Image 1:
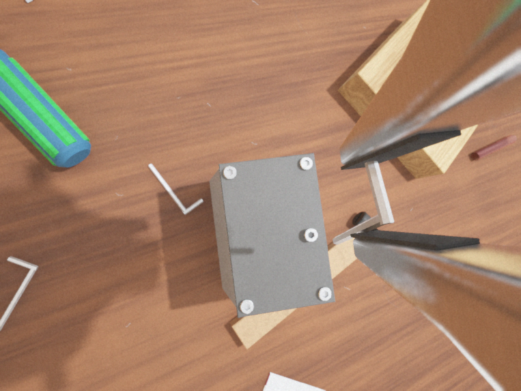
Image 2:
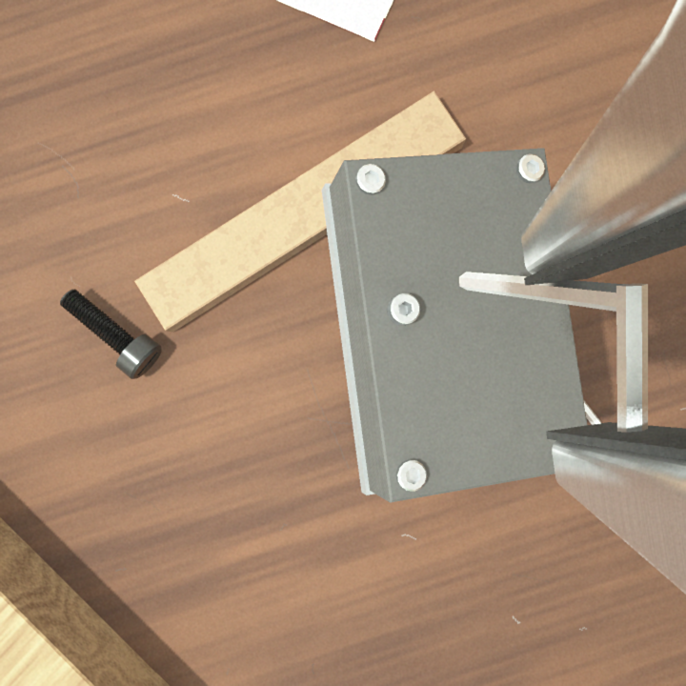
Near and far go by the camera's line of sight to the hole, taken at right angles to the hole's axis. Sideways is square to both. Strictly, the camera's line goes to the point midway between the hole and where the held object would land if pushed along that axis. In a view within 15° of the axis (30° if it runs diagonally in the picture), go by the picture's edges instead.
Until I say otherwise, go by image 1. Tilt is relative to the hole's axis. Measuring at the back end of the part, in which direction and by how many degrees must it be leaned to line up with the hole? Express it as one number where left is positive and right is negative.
-3°
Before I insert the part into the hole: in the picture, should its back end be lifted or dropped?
Dropped
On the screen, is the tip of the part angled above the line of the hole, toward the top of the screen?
No
